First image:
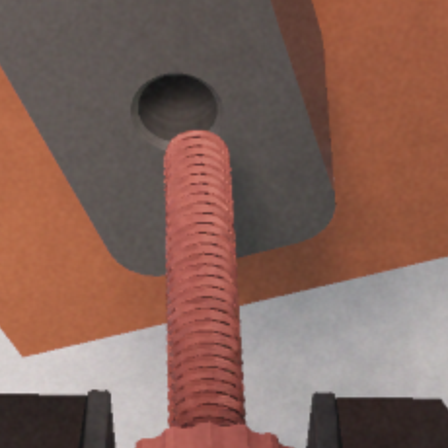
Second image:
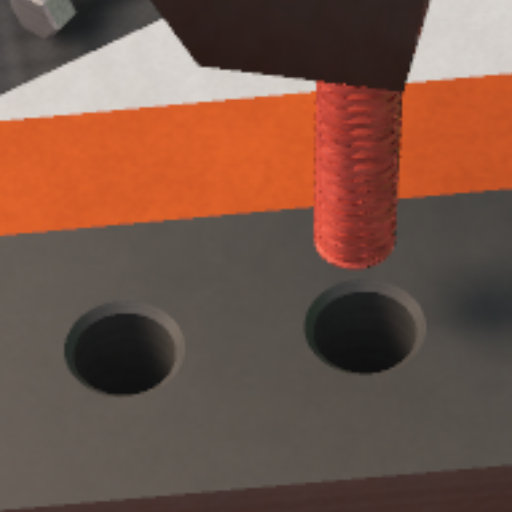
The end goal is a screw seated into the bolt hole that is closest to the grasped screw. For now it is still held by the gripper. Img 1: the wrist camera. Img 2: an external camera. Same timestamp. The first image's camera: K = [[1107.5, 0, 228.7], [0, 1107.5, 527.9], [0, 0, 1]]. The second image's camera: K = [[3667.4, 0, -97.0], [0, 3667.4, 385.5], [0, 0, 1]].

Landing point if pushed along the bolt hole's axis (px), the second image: (353, 302)
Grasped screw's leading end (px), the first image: (197, 155)
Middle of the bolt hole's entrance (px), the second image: (365, 326)
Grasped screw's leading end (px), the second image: (354, 240)
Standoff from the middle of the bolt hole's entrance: 7.3 mm
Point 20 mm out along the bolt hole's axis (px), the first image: (172, 268)
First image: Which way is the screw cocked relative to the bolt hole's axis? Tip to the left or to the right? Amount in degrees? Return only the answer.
Left, 2°
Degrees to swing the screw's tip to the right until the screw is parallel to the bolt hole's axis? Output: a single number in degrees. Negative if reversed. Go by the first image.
2
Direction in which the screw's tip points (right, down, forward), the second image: [0.07, 0.62, 0.78]
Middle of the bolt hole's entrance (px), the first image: (177, 114)
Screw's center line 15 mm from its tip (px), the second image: (359, 97)
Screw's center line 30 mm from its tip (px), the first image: (207, 423)
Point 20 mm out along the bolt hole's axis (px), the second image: (368, 150)
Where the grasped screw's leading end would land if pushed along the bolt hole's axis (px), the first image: (198, 102)
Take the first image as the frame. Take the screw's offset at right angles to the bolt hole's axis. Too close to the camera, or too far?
Too close.
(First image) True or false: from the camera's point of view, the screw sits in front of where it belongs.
True
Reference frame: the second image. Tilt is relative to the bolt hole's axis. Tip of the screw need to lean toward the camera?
No
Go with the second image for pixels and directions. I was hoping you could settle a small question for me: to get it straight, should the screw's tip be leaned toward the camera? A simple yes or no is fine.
No
